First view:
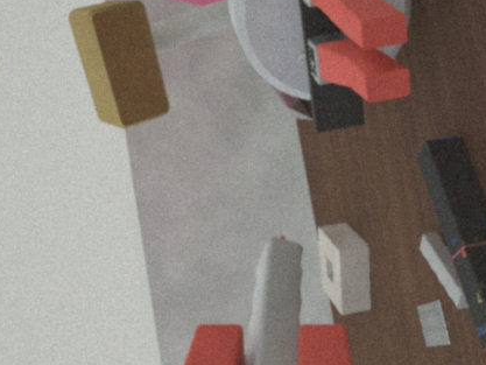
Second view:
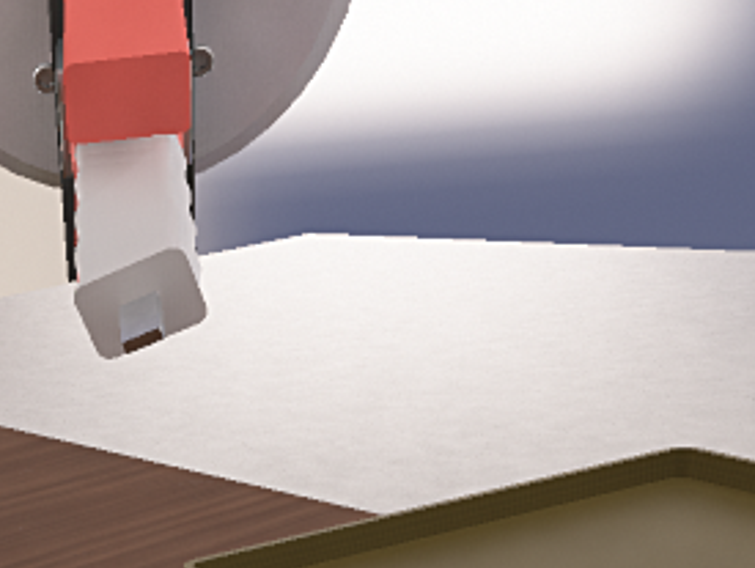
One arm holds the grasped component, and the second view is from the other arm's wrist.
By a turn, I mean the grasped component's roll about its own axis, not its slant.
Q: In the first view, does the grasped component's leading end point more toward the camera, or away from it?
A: Away
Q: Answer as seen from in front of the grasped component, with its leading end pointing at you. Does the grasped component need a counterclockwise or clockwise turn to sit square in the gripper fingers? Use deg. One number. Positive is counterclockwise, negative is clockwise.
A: -19
